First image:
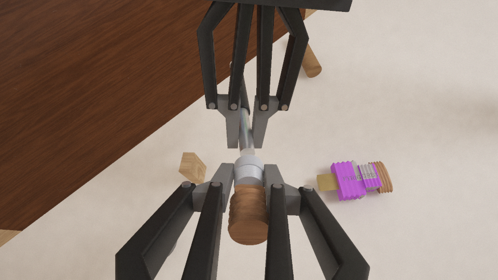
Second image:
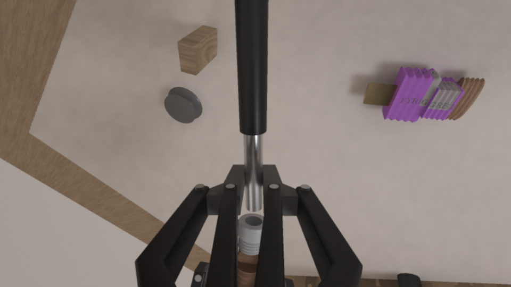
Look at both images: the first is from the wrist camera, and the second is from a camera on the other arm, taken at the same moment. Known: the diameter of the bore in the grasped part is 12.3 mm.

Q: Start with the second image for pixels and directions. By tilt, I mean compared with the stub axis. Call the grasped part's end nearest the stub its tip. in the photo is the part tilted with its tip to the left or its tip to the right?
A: right

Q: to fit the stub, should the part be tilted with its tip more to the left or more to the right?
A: left

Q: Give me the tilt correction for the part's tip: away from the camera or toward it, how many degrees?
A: Toward the camera, 11°
